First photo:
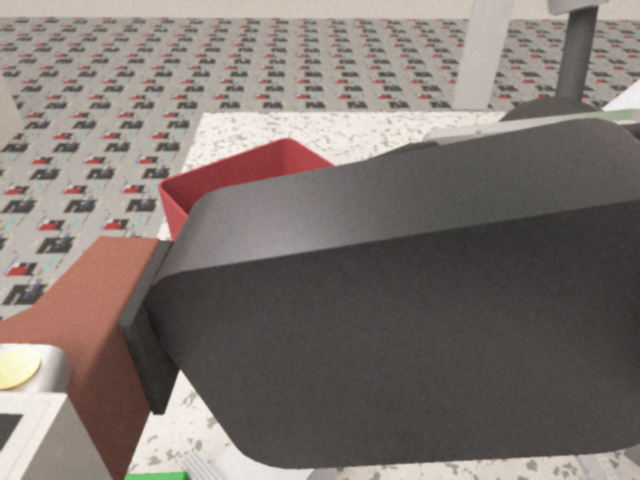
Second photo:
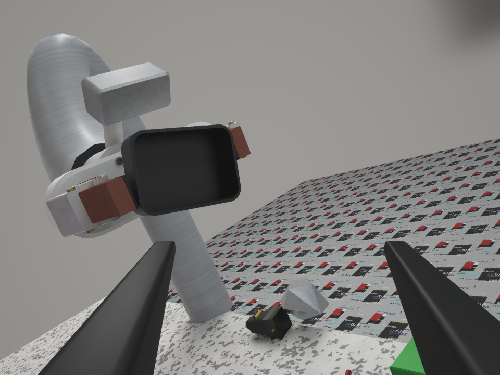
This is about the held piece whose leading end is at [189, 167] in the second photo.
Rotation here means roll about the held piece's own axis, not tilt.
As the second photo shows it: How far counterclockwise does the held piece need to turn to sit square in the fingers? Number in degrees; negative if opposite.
16
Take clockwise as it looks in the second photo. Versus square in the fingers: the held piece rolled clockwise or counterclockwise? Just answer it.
clockwise
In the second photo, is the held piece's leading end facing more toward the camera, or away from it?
toward
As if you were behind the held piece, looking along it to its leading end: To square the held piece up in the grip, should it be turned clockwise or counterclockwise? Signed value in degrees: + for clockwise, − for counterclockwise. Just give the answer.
16
